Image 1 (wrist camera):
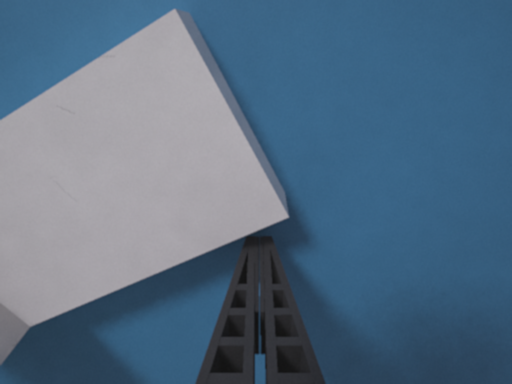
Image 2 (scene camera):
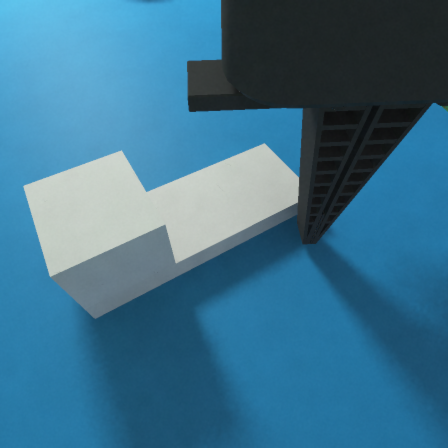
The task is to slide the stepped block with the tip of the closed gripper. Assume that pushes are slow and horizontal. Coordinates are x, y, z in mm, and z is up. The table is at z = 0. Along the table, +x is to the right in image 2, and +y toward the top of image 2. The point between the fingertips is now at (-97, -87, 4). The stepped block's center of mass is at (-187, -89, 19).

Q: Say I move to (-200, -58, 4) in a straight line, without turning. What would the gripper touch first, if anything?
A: The stepped block
